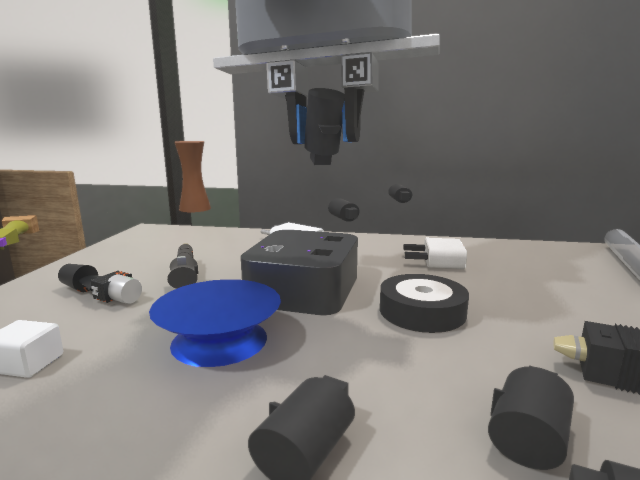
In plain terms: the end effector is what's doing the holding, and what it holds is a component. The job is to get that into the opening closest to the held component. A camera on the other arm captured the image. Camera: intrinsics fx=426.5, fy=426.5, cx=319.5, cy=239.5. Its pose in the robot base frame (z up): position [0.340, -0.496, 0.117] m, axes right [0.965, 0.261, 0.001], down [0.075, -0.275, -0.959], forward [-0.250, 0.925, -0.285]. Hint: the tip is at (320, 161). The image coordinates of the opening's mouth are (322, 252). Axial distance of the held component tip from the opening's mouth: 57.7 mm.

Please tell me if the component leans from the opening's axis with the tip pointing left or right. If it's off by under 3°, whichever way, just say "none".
left
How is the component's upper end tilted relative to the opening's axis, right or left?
right
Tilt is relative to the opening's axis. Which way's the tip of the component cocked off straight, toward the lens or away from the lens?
Away
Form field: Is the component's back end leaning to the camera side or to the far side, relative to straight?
The back end leans 16° to the camera side.
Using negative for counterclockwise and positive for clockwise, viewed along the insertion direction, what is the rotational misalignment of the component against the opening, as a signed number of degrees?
-31°
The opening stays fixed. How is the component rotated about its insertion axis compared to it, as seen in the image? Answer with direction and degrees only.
counterclockwise 31 degrees
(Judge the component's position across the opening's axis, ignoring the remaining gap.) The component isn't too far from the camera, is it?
Yes, it is.
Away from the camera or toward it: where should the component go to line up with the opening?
Toward it
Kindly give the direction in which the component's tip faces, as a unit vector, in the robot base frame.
[-0.16, 0.24, -0.96]
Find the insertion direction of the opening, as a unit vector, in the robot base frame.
[0.00, 0.00, -1.00]
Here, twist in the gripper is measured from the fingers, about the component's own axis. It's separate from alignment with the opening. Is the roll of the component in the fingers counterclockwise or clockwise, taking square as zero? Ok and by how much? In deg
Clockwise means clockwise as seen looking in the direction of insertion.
counterclockwise, 28°
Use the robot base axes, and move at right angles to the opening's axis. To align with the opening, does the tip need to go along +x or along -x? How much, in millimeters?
+x, 2 mm
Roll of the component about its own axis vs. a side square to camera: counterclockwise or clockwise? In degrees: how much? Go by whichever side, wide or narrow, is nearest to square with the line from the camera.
counterclockwise, 17°
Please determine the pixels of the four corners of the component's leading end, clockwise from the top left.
(310, 158), (325, 158), (330, 164), (314, 165)
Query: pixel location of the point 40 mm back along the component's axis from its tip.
(326, 95)
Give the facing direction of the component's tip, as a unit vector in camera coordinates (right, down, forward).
[-0.09, 0.84, 0.54]
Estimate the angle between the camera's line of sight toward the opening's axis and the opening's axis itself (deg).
72°
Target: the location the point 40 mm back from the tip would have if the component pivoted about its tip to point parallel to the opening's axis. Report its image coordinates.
(320, 93)
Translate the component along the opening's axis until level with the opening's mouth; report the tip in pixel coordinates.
(320, 250)
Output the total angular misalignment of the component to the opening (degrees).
17°
